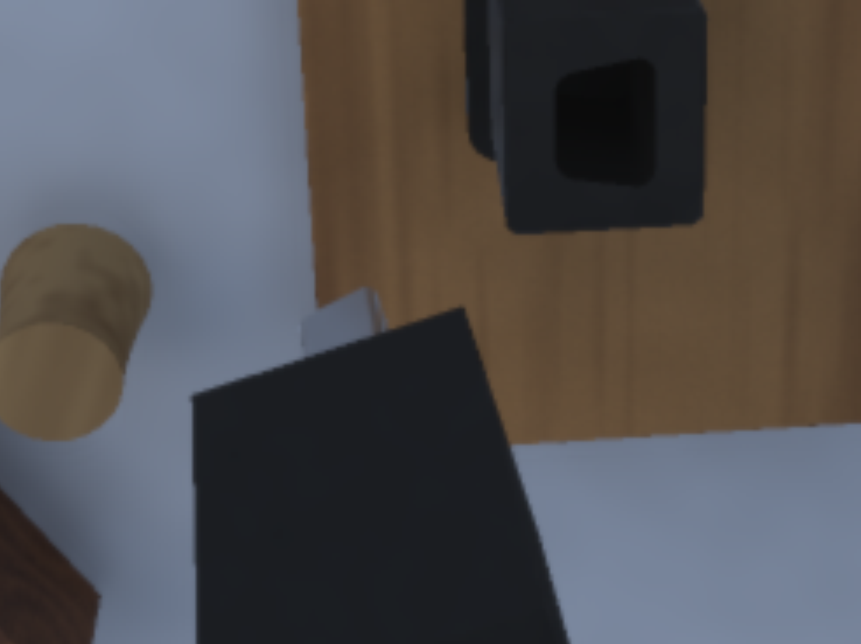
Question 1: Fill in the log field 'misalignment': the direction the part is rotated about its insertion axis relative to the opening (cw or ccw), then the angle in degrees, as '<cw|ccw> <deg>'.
ccw 14
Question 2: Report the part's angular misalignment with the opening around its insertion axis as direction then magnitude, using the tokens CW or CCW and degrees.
CCW 14
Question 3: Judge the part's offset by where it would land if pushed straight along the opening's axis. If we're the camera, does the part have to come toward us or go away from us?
toward us
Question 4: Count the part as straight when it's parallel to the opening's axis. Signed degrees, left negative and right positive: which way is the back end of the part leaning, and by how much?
+5°
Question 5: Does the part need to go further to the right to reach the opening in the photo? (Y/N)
Y
